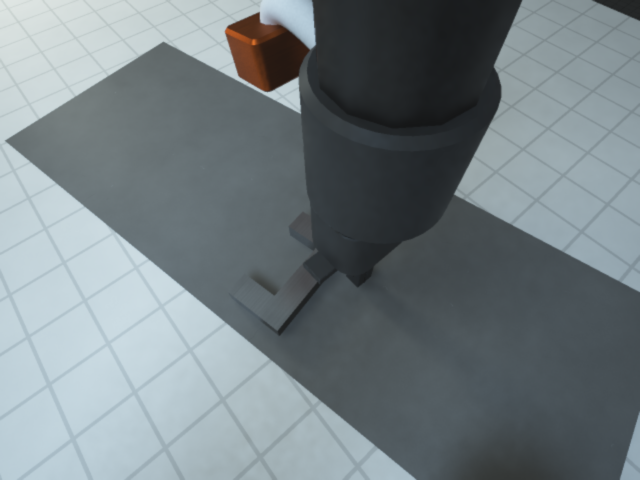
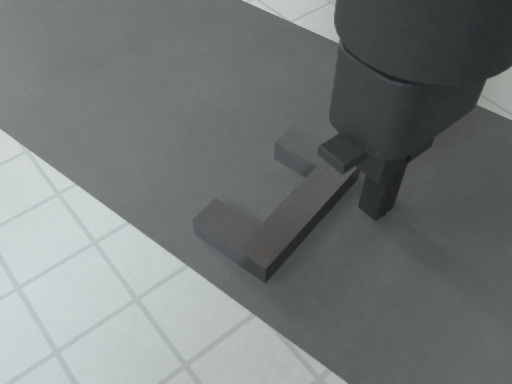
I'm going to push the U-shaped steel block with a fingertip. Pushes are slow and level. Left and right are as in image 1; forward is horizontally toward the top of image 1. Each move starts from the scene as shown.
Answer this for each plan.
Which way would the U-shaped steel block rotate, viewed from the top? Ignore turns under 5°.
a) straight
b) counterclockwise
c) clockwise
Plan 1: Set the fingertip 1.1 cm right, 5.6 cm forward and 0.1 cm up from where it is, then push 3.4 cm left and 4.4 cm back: c
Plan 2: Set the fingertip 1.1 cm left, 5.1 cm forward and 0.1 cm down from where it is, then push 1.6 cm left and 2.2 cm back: a
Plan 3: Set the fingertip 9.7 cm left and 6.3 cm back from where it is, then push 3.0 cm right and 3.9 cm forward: a
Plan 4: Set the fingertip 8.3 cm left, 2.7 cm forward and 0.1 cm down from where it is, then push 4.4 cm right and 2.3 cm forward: c
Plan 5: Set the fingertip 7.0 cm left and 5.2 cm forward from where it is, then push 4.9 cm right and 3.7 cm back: c
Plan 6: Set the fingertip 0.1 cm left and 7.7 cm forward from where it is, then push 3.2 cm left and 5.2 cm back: a
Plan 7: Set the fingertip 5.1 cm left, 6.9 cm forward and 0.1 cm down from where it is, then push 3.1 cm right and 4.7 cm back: c
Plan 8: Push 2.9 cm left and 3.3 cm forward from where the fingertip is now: b
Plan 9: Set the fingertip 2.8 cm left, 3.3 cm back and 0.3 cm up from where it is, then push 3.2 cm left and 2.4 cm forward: c
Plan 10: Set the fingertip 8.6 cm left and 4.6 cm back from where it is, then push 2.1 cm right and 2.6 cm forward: a
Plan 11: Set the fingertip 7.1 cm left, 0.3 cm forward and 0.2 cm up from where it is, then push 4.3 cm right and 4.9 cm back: b
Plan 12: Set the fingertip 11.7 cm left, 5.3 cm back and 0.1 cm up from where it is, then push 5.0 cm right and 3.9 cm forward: a
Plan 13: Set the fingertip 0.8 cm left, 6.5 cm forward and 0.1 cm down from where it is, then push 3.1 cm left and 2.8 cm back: b
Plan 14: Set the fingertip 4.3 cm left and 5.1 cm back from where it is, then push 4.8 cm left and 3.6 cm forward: c
